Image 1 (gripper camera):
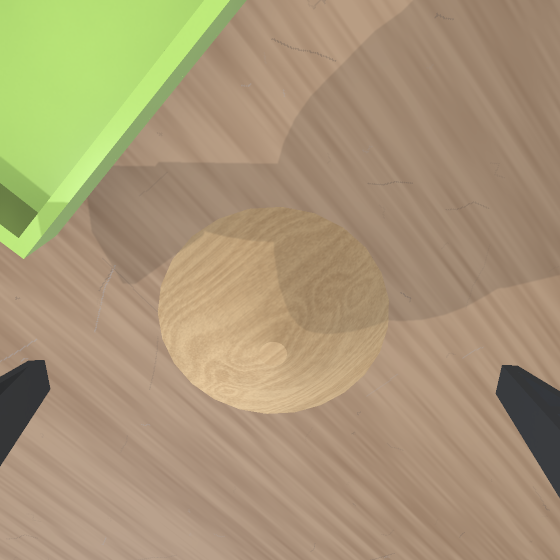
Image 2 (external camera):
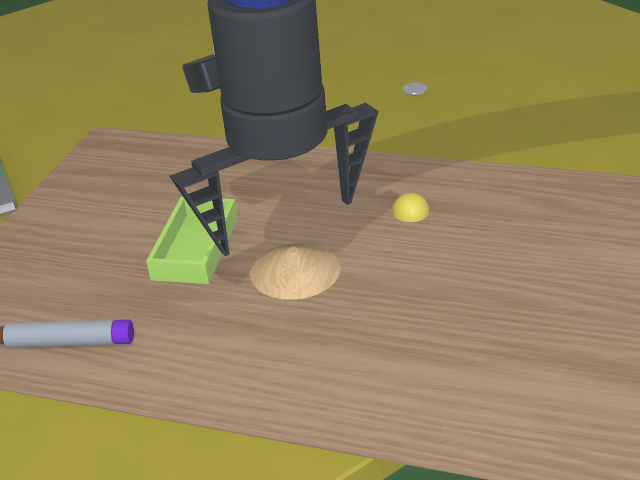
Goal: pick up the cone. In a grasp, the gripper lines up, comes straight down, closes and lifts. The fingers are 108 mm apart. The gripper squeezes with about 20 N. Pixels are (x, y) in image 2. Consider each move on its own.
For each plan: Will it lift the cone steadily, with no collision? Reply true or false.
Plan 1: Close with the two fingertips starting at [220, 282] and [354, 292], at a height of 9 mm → false
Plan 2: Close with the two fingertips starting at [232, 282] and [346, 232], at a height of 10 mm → false
